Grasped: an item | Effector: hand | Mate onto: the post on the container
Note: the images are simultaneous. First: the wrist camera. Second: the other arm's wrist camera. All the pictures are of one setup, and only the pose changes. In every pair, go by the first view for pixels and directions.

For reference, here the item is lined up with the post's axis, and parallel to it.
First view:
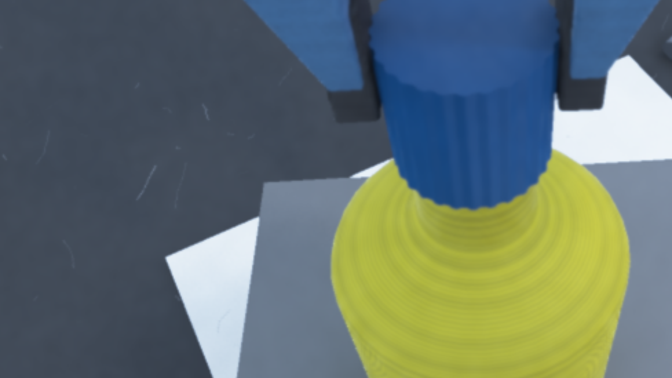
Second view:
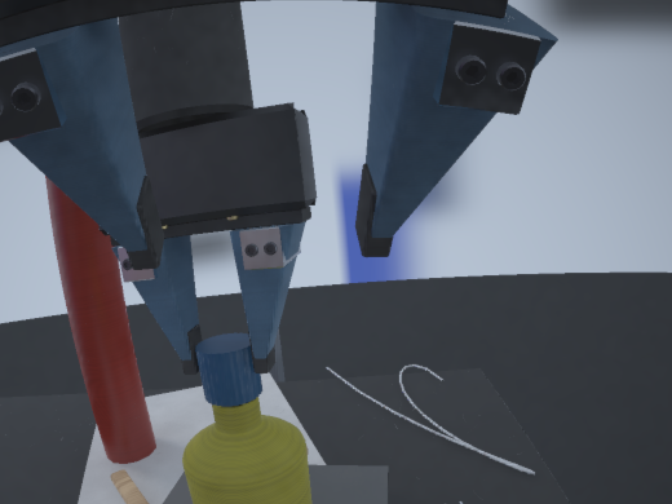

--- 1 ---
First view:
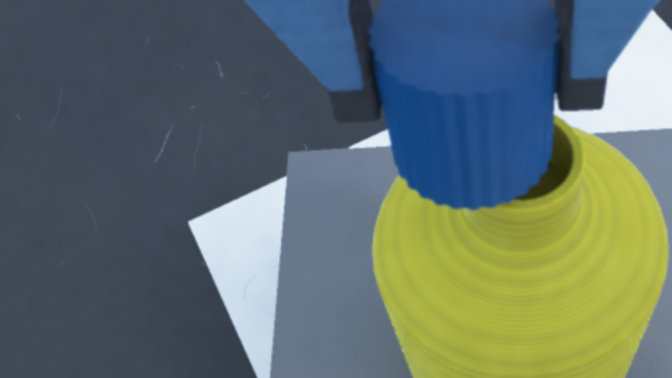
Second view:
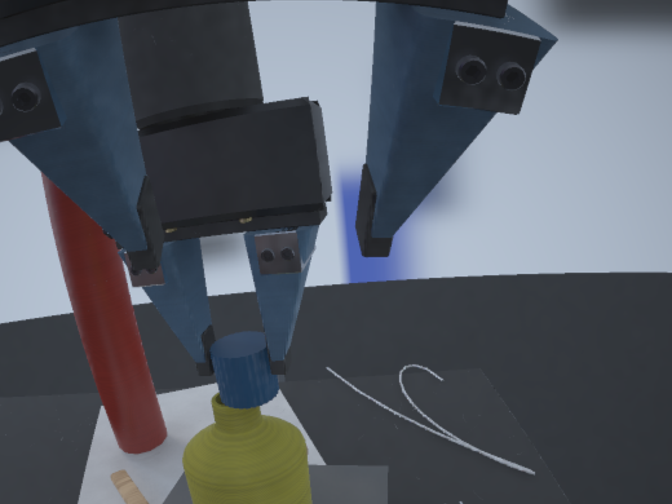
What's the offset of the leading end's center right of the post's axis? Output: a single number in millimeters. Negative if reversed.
-9.1
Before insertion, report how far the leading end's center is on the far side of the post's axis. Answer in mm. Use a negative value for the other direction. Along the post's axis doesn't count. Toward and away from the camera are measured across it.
0.6
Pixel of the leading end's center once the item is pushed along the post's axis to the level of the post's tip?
(473, 154)

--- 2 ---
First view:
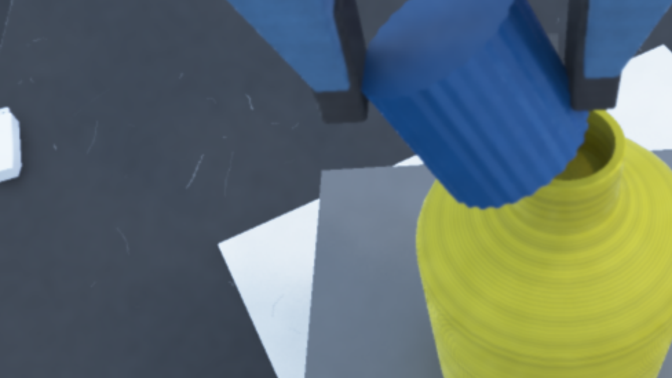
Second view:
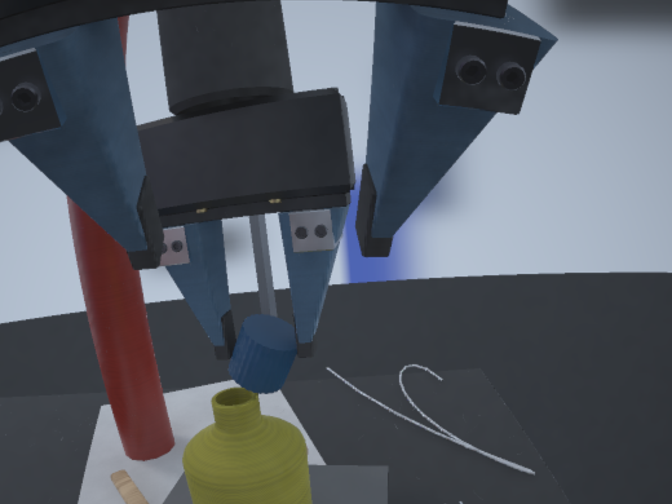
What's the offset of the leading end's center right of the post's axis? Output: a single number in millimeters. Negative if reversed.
-9.9
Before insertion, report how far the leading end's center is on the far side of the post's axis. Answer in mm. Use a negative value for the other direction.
-9.3
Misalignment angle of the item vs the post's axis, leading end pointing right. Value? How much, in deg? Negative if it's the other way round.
28.2
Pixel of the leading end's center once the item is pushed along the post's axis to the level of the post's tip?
(514, 175)
